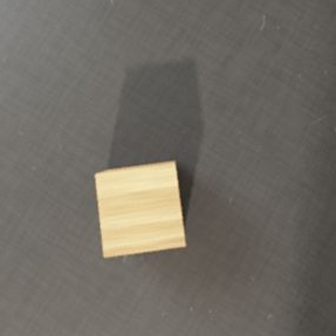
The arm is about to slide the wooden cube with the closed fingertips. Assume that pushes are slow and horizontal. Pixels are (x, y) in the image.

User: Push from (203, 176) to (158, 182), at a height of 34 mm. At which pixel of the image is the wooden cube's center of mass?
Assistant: (142, 204)

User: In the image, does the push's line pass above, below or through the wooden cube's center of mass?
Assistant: Above it

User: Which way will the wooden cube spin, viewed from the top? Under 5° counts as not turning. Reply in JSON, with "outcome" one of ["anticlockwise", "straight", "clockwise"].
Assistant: {"outcome": "anticlockwise"}
